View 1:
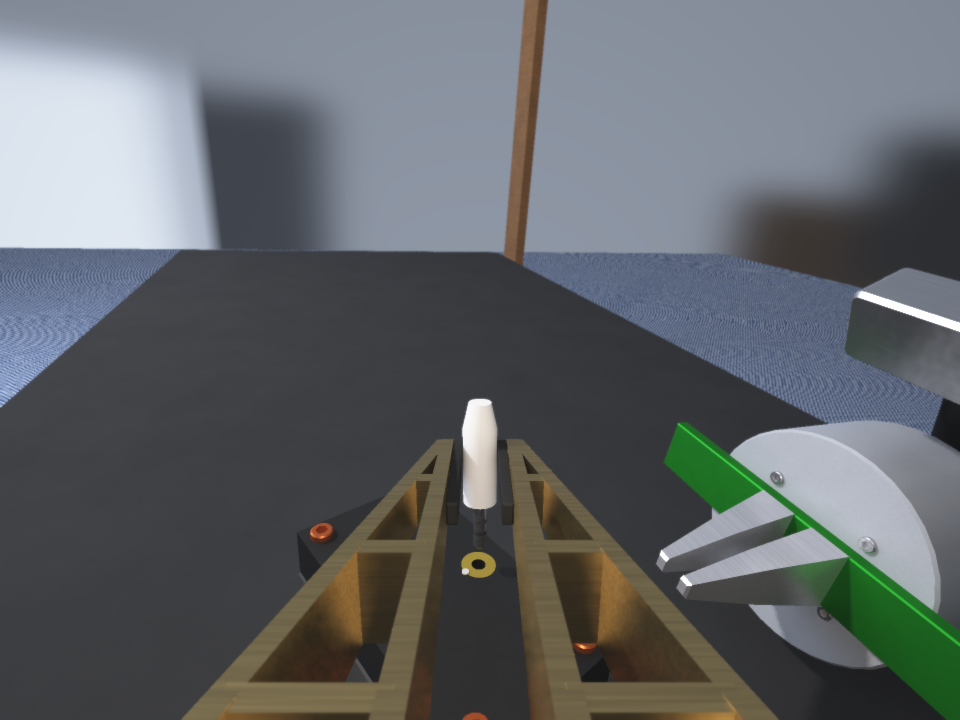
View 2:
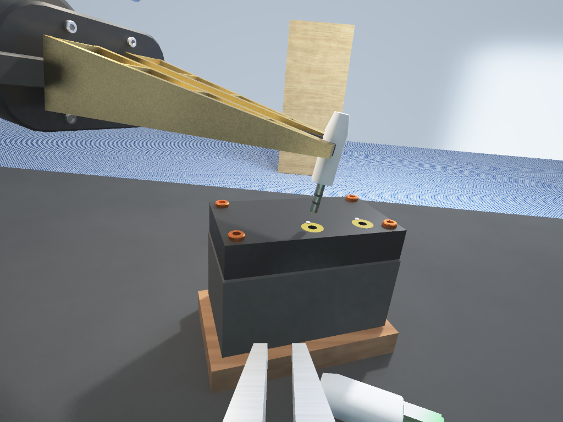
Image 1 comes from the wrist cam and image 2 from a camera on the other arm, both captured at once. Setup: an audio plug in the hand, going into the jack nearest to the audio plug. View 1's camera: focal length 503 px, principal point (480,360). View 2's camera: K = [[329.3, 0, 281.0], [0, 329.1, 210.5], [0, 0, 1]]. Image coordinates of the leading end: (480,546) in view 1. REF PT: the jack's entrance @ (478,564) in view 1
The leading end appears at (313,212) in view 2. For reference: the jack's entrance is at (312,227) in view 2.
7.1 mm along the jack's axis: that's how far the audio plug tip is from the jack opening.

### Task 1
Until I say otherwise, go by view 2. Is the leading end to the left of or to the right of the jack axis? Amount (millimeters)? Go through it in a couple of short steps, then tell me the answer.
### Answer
Leading end at (313,212), jack at (312,227)
Gap along the axis ≈ 7.1 mm
Pushed straight in, it lands at (311,227)
Its miss has a component of 1.2 px to the left
Scale that way ≈ 2.3 px/mm
Offset = 1.2 / 2.3 = 0.5 mm
=> 0.5 mm left

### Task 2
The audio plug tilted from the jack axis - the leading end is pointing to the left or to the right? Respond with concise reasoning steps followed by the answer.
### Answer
Leading end at (313,212)
30 mm back along its center line: (333,143)
If it were straight, that would be at (321,142)
The difference has a component of 11.5 px to the right
At about 2.55 px/mm, that's 11.5 / 2.55 = 4.5 mm
Its top leans asin(4.5 / 30) = 9° that way, so its leading end points to the left
=> Left

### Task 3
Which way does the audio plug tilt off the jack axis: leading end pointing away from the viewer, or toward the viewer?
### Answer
Toward

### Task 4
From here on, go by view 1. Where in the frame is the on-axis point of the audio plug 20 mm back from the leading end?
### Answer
(480,480)

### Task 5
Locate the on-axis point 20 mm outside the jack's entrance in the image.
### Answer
(483,506)

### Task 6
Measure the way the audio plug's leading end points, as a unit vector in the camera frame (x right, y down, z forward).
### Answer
[0.00, 0.97, 0.23]

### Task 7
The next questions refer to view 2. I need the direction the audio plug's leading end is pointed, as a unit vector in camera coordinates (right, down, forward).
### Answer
[-0.23, 0.90, 0.36]

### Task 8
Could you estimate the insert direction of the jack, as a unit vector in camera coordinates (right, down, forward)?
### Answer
[-0.08, 0.92, 0.38]

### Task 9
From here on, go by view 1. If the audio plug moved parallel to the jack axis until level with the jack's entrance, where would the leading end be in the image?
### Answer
(478,565)

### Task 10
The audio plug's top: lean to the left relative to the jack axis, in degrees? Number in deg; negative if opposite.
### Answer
4

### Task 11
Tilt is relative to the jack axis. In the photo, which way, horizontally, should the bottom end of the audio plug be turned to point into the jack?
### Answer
Left
